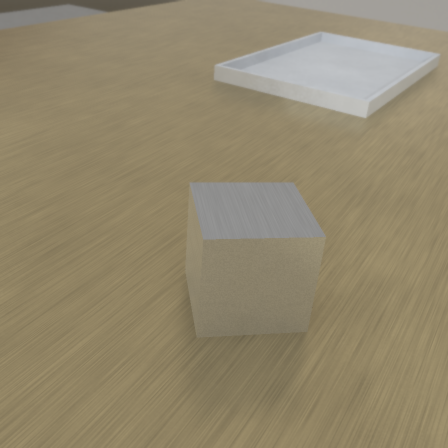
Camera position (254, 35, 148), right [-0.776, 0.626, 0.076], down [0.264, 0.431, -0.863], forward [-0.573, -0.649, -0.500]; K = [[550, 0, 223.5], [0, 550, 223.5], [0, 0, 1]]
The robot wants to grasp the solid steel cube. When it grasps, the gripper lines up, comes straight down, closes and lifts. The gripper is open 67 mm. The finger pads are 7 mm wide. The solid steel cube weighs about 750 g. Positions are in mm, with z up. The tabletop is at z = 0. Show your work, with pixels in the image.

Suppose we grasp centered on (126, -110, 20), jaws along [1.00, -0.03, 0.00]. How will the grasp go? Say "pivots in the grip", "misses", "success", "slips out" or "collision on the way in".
Open fingertips: (154, 282) and (281, 237)
Their height above the table: 20 mm
Way in: a finger hits the solid steel cube at (289, 182).
Answer: collision on the way in
